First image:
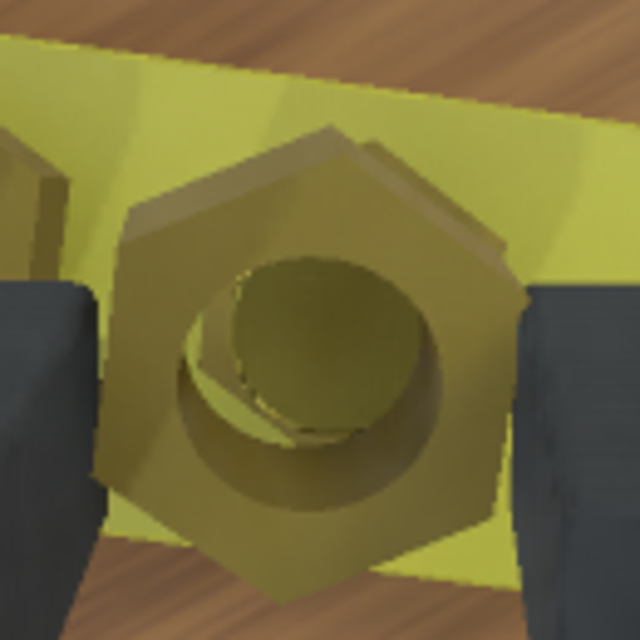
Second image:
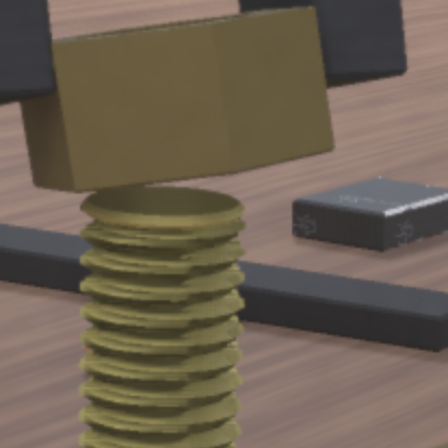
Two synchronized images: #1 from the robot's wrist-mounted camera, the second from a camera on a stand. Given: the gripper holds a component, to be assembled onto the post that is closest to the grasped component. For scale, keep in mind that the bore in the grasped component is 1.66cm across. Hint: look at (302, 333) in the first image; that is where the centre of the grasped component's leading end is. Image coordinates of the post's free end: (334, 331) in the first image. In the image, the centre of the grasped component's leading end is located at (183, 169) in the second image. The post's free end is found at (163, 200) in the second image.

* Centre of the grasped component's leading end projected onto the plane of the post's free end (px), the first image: (305, 330)

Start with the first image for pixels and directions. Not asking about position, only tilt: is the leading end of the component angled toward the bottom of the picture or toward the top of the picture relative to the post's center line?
Up

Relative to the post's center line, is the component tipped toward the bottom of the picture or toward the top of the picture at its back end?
Down

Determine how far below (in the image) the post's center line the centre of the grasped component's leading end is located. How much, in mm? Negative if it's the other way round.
-0.1

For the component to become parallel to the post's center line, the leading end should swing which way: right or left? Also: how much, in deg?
Right, 6 degrees

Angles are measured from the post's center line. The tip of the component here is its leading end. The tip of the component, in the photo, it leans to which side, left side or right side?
left
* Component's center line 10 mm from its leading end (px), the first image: (308, 371)
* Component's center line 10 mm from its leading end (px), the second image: (167, 64)
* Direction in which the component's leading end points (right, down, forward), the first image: [-0.11, -0.25, 0.96]
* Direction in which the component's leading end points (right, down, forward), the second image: [0.13, 0.97, 0.20]
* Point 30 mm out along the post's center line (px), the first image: (307, 372)
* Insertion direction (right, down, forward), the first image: [-0.01, -0.08, 1.00]
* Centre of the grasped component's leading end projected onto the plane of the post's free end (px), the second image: (183, 199)

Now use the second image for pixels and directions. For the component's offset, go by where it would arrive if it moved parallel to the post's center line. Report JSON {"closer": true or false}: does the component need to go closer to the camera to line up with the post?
{"closer": true}

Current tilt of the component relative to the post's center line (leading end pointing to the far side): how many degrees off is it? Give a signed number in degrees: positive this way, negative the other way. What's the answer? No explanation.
-6
